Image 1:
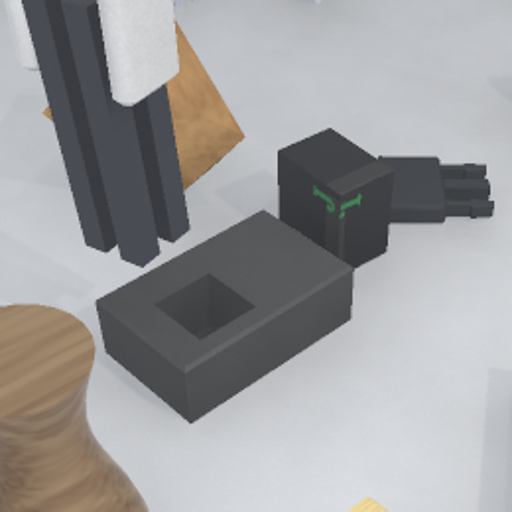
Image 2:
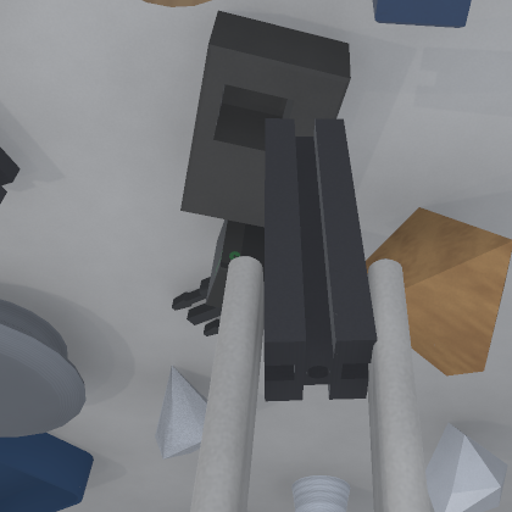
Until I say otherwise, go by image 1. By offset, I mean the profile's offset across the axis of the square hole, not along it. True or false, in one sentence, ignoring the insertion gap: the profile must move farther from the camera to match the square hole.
False, it must not move farther from the camera.
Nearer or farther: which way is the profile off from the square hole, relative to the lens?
Farther
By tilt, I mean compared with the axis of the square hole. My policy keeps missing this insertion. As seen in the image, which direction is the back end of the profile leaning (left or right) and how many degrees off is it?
Left, 3 degrees
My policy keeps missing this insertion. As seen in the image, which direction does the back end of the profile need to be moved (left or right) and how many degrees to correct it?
Right, 3 degrees
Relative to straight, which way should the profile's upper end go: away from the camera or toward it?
Its upper end should go toward the camera.
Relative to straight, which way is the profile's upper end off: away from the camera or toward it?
Its upper end is off away from the camera.
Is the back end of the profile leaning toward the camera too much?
No
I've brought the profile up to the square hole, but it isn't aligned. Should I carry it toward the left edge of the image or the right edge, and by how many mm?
The right edge, 15.9 mm
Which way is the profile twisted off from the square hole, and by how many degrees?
Counterclockwise, 12°
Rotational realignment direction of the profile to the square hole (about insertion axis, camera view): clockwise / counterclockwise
clockwise
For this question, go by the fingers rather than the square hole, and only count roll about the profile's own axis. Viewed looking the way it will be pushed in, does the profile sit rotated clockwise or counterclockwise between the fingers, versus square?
clockwise
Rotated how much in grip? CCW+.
-2°
